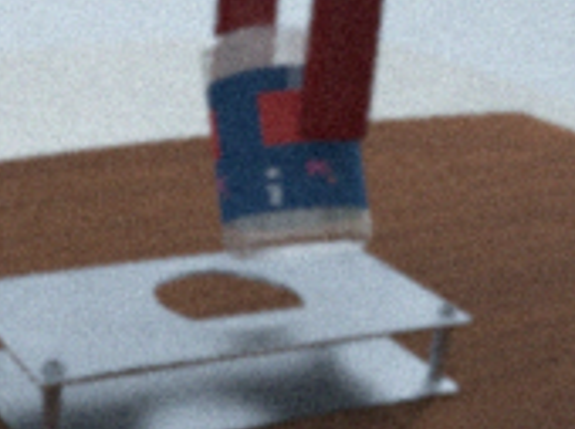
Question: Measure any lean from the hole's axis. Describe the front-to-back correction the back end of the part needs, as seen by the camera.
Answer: Leaning toward the camera
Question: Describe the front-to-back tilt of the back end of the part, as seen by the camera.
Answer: Leaning away from the camera
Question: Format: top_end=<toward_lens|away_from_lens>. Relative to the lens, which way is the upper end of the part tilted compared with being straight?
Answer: top_end=away_from_lens
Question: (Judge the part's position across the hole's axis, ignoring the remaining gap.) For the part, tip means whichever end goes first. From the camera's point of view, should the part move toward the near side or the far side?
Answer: Toward the far side.
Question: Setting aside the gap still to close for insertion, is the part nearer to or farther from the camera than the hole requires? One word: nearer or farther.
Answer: nearer
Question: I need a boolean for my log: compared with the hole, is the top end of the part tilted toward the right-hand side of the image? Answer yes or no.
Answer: no
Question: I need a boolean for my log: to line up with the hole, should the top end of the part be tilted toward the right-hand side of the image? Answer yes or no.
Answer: yes
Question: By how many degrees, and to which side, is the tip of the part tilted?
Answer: 13° to the right
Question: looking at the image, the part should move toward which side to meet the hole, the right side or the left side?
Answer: the left side
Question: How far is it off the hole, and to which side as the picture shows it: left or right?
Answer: 17.3 mm to the right
